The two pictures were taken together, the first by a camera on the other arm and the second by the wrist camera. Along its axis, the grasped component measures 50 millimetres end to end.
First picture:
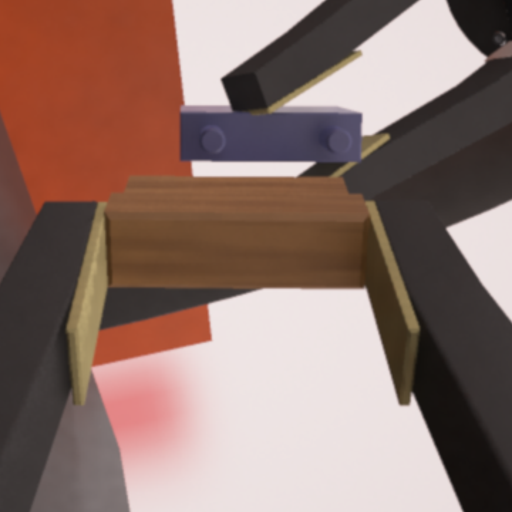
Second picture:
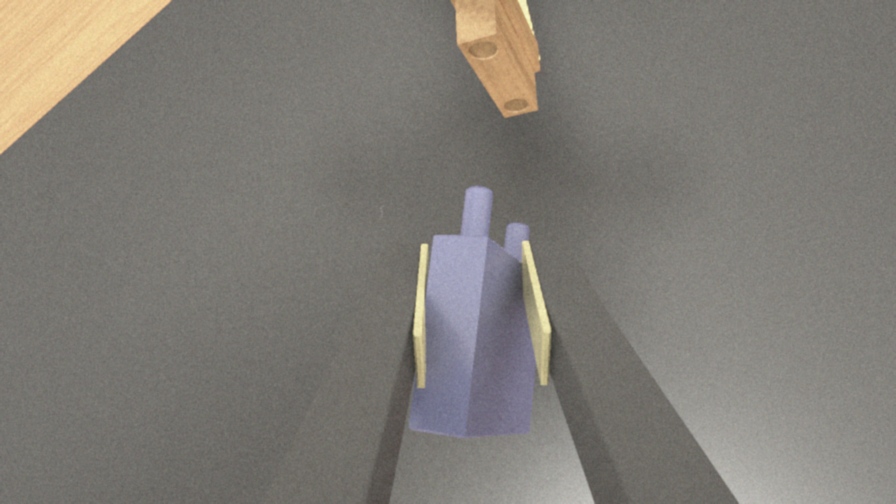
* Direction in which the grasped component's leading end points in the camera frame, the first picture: [0.01, 0.18, -0.98]
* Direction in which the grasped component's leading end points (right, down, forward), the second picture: [0.12, -0.97, 0.20]
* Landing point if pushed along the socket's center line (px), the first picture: [286, 201]
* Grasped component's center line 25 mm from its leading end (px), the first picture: [266, 133]
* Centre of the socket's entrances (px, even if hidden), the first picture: [235, 202]
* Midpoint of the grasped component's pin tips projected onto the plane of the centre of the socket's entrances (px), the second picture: [491, 61]
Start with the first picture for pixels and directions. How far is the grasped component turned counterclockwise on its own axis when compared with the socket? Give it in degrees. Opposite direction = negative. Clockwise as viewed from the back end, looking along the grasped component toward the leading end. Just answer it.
0
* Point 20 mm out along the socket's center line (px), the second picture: [505, 148]
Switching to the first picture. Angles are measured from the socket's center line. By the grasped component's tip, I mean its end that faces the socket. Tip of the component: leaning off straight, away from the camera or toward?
Toward
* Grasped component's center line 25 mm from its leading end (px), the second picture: [488, 315]
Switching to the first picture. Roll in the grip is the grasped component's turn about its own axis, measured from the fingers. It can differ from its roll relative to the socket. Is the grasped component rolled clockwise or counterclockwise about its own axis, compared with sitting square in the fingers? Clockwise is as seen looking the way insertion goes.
Counterclockwise
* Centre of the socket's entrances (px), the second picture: [501, 80]
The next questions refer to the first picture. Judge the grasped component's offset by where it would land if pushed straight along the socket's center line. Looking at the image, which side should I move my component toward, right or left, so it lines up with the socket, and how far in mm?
Left, 9 mm
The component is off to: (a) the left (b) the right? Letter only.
b
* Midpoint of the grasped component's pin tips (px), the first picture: [275, 141]
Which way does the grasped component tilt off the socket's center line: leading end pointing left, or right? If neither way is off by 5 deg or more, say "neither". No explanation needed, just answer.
neither
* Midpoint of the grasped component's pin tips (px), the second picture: [500, 209]
